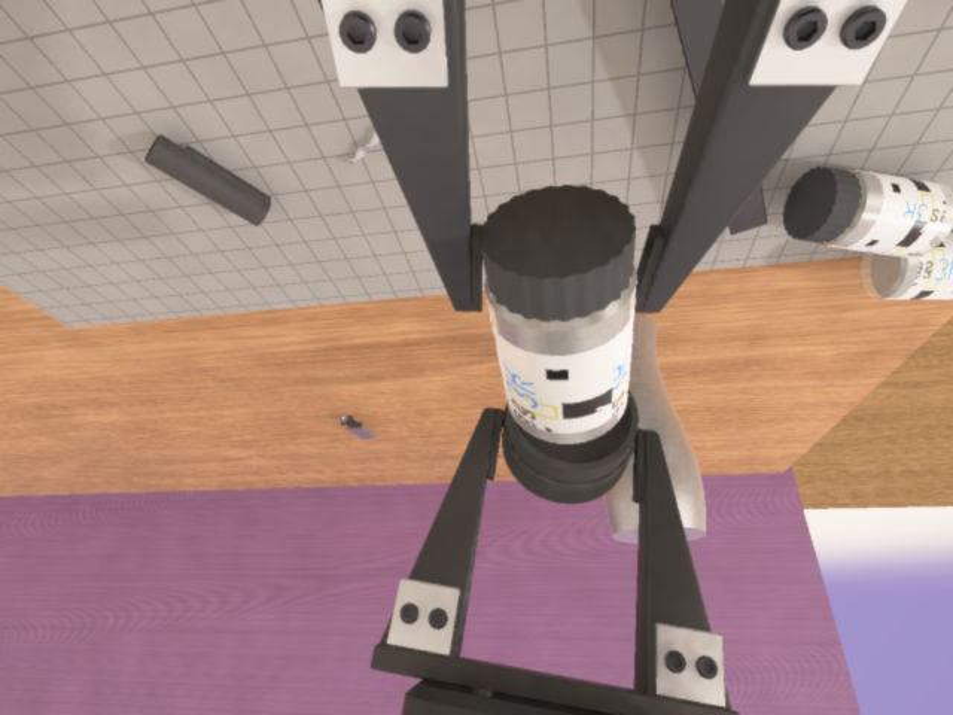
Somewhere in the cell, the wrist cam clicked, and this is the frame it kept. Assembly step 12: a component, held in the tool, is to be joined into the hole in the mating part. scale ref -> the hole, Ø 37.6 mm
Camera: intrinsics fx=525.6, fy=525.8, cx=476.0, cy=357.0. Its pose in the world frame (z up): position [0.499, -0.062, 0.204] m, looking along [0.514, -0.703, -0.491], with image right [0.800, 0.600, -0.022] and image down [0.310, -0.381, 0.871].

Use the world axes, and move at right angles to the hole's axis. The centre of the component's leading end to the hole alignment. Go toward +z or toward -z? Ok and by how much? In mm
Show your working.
Move to the right ≈ 2.8 mm, along [0.74, 0.62, 0.27]
Move away from the viewer ≈ 3.7 mm, along [0.29, 0.07, -0.95]
z: 2.8 × 0.27 + 3.7 × -0.95 = -2.8 mm
Answer: -z, 2.8 mm
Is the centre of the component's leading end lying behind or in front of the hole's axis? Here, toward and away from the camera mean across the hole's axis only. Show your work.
Leading end at (566, 397), hole at (572, 409)
Gap along the axis ≈ 12.1 mm
Pushed straight in, it lands at (561, 417)
Its miss has a component of 9.9 px toward the viewer
Scale that way ≈ 2.66 px/mm
Offset = 9.9 / 2.66 = 3.7 mm
Answer: in front
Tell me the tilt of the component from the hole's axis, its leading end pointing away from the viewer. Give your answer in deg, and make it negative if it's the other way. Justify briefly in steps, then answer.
If it were straight, the component would be seen about 33° from end-on
It's seen about 36° from end-on
Its tail end leans 36 - 33 = 3° away from the viewer, so its leading end points toward the viewer
Answer: -3
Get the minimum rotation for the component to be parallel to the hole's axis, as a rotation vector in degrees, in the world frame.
[4, 2, -9]
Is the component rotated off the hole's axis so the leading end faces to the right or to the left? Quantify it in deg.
right, 9°
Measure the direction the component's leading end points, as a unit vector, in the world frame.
[0.72, -0.67, 0.20]
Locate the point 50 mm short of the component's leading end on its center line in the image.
(558, 268)
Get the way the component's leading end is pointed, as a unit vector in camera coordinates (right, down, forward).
[0.17, 0.65, 0.74]
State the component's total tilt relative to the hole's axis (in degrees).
10°
